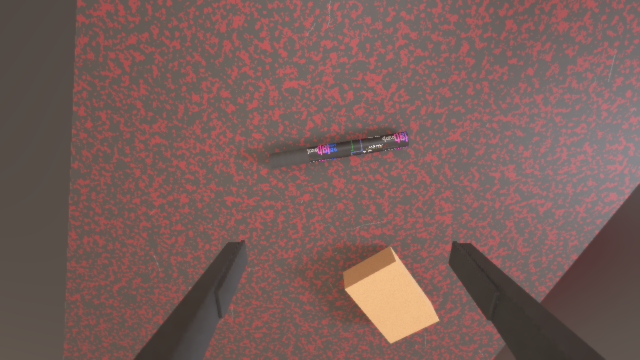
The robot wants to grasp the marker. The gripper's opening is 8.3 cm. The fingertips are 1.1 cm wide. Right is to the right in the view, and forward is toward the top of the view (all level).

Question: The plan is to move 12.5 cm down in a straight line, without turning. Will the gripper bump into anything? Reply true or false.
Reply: false
